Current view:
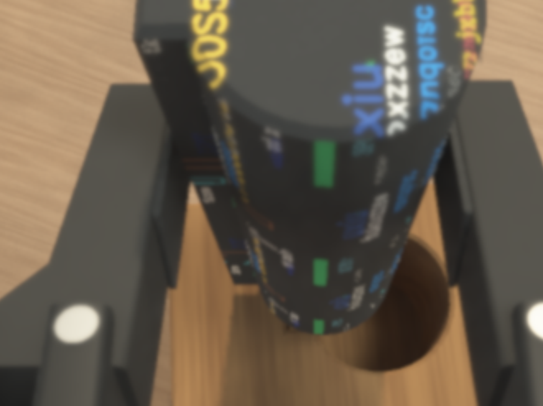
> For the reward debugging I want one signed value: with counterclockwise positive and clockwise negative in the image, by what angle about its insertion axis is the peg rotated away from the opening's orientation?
-5°

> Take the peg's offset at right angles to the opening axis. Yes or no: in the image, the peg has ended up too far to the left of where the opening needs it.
Yes

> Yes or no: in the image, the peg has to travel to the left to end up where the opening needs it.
No

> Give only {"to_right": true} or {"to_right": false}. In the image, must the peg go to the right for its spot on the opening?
{"to_right": true}

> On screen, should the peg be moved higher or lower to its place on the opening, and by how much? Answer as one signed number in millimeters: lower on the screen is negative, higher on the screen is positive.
-5.5 mm

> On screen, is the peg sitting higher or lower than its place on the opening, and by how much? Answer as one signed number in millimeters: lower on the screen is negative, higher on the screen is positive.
+5.5 mm
